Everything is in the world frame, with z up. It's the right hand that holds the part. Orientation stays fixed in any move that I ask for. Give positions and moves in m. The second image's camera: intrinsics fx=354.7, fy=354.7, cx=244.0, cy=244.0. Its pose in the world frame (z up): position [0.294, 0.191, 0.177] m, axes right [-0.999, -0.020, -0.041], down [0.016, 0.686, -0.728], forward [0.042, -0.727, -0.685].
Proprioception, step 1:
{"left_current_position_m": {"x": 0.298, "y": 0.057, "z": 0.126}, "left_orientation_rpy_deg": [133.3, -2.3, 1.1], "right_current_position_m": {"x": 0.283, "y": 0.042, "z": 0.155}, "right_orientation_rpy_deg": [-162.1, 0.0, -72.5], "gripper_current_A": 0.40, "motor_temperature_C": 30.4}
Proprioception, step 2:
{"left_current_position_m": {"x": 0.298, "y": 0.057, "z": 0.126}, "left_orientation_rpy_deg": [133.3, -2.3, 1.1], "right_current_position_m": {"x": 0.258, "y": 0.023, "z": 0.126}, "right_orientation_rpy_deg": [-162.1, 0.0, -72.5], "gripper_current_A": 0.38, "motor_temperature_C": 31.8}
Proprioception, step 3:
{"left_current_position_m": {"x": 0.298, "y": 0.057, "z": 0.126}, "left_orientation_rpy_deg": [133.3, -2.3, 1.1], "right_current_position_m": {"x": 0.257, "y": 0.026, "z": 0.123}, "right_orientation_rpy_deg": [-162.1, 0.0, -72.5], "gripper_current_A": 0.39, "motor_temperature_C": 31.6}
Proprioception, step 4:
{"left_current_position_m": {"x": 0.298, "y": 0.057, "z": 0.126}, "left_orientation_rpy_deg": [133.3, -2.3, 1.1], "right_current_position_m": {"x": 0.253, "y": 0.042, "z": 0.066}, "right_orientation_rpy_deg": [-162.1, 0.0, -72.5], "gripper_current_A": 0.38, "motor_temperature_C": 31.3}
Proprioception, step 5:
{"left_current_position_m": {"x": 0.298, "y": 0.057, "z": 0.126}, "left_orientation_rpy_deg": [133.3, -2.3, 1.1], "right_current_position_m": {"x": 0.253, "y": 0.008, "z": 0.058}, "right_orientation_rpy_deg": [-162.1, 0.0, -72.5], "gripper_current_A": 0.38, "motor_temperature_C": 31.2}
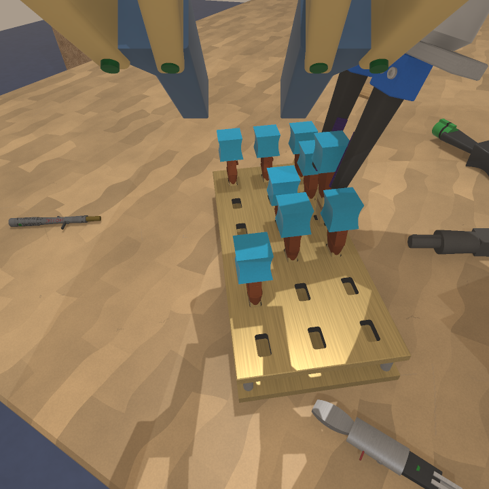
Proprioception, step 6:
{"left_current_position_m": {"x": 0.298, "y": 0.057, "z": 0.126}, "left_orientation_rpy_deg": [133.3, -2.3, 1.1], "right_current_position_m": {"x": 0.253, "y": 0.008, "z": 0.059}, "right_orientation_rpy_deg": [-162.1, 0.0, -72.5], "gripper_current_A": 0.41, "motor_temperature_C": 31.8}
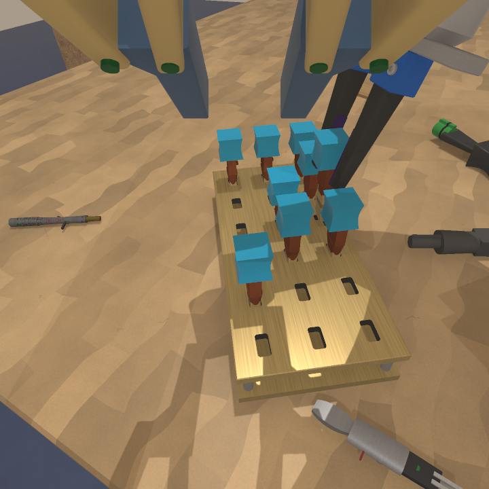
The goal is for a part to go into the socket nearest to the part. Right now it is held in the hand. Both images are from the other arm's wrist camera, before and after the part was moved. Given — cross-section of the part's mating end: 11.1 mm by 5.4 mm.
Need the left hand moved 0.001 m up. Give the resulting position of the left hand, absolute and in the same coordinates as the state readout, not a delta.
{"x": 0.298, "y": 0.057, "z": 0.127}
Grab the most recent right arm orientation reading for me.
[-162.1, 0.0, -72.5]
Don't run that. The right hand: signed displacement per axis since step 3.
{"x": -0.004, "y": -0.018, "z": -0.064}
